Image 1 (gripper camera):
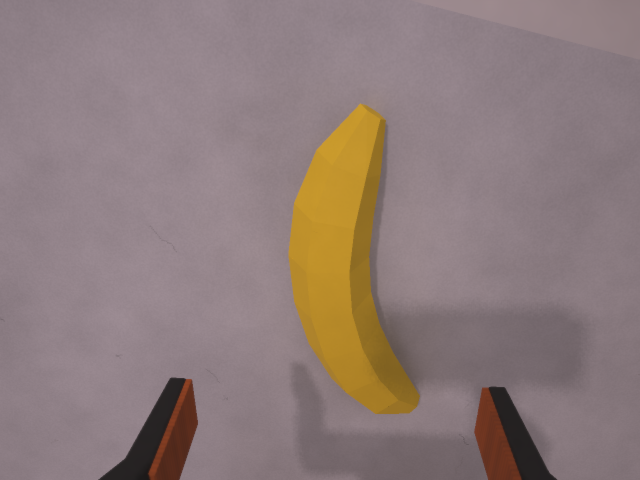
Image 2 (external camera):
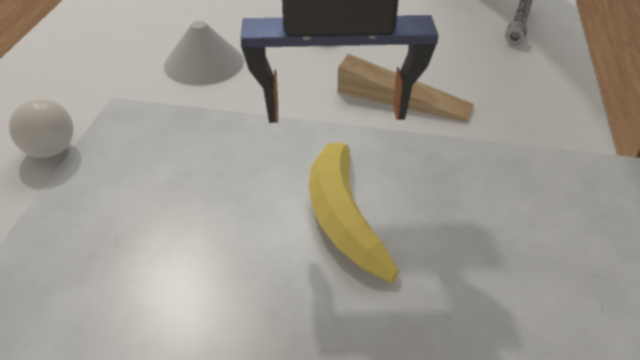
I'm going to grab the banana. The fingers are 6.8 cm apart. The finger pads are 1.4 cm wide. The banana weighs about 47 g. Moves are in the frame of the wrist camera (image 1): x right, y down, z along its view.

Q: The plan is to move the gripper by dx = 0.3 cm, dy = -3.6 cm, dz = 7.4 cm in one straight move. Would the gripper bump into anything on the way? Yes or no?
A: Yes

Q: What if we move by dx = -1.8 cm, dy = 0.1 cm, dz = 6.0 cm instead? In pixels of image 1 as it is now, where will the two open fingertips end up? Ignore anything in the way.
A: [185, 352] and [375, 357]

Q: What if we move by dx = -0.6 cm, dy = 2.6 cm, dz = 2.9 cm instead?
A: [197, 458] and [426, 465]

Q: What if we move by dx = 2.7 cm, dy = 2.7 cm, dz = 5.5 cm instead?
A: [309, 428] and [506, 434]

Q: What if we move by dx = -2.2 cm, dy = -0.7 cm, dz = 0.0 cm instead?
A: [106, 372] and [387, 380]

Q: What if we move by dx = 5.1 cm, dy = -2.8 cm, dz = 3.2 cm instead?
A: [388, 275] and [614, 279]

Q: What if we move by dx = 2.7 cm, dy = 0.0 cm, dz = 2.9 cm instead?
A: [307, 370] and [537, 377]
